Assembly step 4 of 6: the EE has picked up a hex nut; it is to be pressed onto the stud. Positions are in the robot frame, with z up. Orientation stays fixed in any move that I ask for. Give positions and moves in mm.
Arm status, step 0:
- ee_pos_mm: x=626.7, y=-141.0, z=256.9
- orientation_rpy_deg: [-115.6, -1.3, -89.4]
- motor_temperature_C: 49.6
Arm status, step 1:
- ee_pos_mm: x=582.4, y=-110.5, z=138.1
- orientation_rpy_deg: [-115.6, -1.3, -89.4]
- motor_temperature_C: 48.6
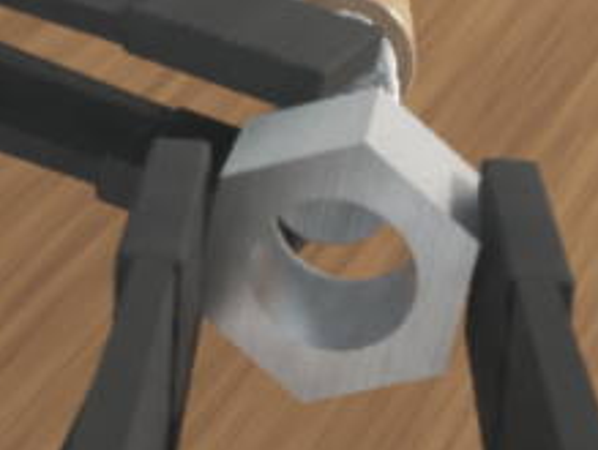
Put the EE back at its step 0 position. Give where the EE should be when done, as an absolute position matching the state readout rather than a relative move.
x=626.7, y=-141.0, z=256.9
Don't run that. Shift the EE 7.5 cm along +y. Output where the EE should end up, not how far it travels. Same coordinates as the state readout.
x=582.4, y=-35.5, z=138.1
